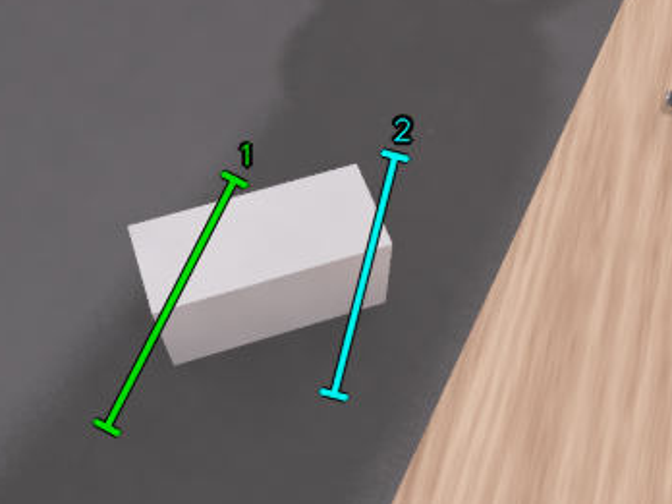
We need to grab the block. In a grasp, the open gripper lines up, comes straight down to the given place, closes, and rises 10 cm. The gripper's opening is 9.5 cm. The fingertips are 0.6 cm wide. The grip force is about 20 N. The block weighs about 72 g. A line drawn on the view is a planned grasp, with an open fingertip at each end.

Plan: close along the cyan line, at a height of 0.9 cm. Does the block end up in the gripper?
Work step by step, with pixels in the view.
Open fingertips: (333, 394) and (395, 155)
Way in: clear.
The fingers overlap it by 2.6 cm from their tips.
They meet a corner or a slope.
That's too steep for friction to hold.
Answer: No.
